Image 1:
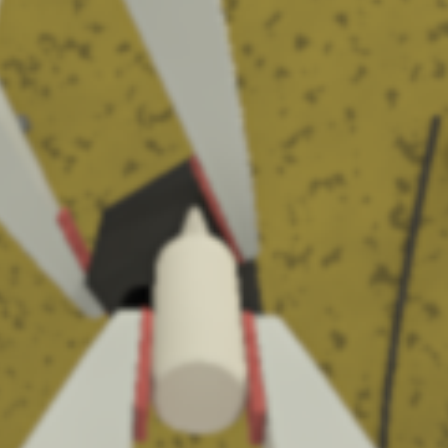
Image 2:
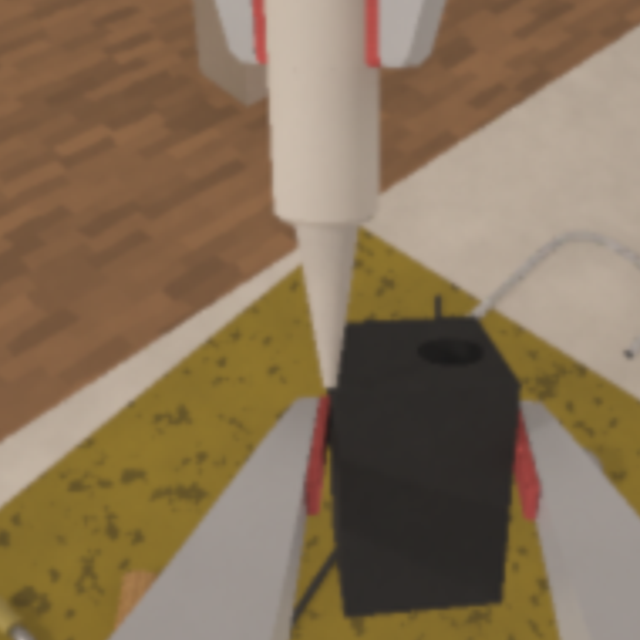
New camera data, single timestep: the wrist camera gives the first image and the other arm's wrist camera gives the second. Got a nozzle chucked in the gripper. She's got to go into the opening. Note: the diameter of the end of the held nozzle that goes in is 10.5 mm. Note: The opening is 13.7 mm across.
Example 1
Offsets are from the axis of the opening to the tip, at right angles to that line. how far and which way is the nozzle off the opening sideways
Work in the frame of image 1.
10.8 mm right

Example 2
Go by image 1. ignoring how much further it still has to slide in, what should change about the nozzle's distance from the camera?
make it farther

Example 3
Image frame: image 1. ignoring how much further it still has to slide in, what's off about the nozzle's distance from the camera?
it's too close

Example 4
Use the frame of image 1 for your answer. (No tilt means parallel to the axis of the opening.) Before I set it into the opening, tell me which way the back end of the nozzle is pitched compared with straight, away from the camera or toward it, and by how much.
Away from the camera by 2°
